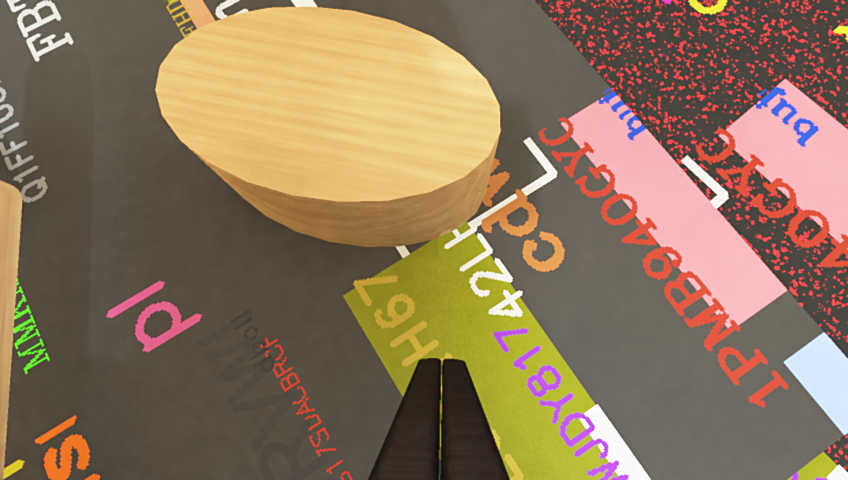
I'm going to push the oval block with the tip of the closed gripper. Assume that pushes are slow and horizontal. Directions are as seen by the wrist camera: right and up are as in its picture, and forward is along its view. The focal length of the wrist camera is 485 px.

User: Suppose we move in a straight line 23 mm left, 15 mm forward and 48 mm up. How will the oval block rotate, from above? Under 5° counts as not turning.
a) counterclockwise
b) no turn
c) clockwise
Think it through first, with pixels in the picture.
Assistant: The push goes from (441, 365) to (357, 182).
In the picture, it goes mostly up.
The center of mass is at (340, 136). Projected to the push's height, it's at (334, 122).
The push's line passes through the center of mass.
Pushing up, through the center of mass, slides it with almost no turn.
Answer: b

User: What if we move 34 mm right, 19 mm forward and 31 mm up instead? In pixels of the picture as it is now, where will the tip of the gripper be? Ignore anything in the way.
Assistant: (556, 242)

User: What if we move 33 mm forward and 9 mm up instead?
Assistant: (438, 311)

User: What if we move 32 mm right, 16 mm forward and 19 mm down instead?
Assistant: (549, 418)

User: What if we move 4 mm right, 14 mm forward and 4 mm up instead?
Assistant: (454, 340)

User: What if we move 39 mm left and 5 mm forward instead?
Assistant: (294, 360)
